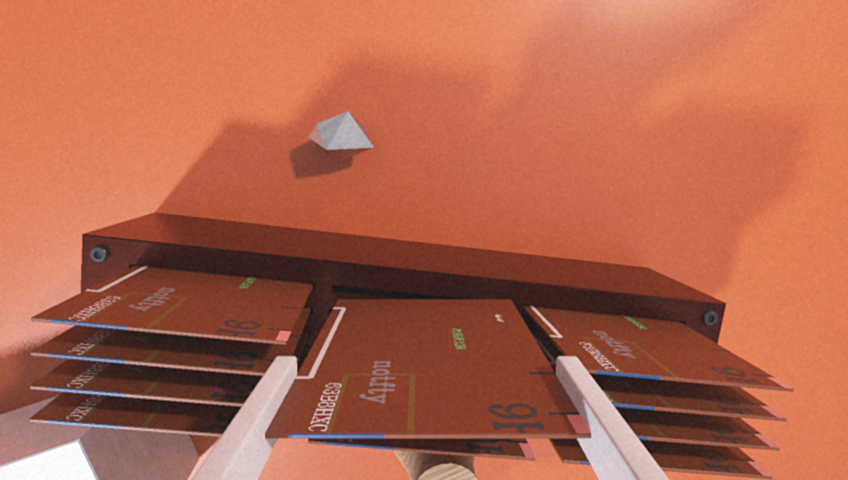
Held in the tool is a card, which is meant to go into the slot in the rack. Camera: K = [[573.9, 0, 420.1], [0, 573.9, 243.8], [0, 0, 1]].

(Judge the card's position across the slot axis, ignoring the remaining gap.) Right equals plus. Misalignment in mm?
1.1 mm
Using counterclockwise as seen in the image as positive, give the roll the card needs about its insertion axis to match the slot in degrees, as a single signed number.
-7
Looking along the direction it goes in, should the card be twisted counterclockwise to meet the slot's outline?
No.
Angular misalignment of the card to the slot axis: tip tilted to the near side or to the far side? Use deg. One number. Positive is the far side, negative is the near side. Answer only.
2
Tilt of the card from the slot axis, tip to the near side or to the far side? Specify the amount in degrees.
Far side, 2 deg
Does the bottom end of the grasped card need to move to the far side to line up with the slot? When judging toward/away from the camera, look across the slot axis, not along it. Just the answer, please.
No
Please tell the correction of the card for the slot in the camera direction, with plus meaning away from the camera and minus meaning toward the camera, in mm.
-0.7 mm
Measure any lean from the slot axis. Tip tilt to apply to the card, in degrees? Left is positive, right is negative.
+4°
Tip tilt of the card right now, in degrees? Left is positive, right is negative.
-4°
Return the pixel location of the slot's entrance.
[419, 298]
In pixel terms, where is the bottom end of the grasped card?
[424, 300]
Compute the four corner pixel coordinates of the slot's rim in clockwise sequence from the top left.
[333, 285], [504, 303], [503, 310], [332, 292]
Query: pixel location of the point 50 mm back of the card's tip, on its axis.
[426, 358]
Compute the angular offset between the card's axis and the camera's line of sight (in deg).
15 deg
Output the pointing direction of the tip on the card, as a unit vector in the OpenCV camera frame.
[0.00, -0.16, 0.99]
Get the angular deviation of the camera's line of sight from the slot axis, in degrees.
16 deg
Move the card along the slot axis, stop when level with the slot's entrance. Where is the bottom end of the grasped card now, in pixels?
[424, 299]
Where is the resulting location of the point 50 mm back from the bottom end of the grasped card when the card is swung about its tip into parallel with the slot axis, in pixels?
[442, 359]
